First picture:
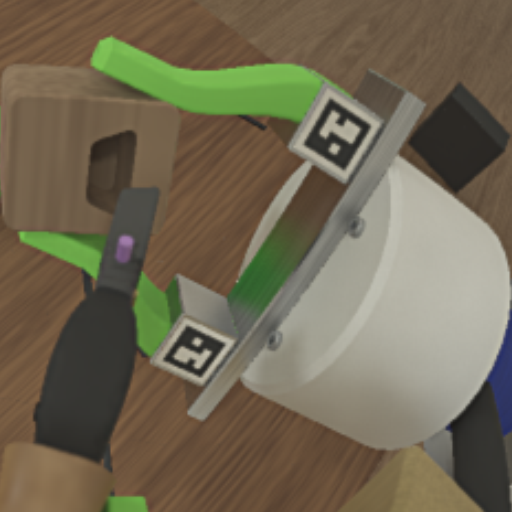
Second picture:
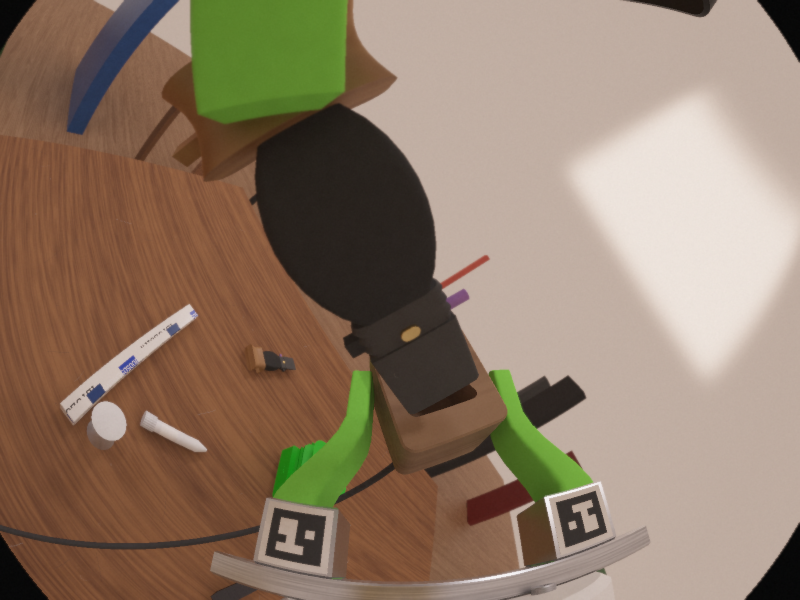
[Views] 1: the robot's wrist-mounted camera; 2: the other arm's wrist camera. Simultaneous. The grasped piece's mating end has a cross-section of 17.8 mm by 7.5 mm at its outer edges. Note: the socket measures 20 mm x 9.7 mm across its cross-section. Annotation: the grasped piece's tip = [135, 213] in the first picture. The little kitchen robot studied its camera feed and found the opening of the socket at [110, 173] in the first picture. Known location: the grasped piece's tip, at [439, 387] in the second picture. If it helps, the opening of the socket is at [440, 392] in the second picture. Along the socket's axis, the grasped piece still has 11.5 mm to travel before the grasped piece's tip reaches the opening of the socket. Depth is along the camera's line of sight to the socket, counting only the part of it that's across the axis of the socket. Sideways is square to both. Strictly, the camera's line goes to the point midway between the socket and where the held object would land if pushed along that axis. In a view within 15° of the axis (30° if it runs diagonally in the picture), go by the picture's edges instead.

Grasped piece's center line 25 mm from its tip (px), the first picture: [108, 312]
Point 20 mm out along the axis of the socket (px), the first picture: [130, 213]
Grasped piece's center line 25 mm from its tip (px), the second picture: [394, 304]
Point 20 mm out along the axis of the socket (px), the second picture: [456, 350]
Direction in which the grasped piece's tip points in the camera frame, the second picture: [0.41, 0.78, 0.47]
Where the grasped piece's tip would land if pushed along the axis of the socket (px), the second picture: [432, 407]
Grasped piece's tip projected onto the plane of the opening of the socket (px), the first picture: [123, 191]
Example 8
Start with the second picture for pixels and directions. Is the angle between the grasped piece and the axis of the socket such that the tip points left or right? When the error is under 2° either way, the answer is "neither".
Right
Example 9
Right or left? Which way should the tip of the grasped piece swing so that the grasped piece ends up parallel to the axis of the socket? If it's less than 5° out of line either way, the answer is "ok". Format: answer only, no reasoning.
Left
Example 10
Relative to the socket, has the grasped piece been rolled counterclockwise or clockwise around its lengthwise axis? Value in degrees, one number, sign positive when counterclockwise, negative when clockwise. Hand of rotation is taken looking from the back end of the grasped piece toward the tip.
0
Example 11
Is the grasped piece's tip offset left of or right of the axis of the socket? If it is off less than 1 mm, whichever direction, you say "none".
none
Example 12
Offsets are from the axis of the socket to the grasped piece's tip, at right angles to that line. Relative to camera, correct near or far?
Far
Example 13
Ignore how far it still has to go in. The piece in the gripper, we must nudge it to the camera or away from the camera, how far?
Away from the camera, 5.1 mm.
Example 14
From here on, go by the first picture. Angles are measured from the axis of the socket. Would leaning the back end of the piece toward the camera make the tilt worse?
No
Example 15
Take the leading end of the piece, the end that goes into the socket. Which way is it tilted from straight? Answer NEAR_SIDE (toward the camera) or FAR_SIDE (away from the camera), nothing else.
NEAR_SIDE
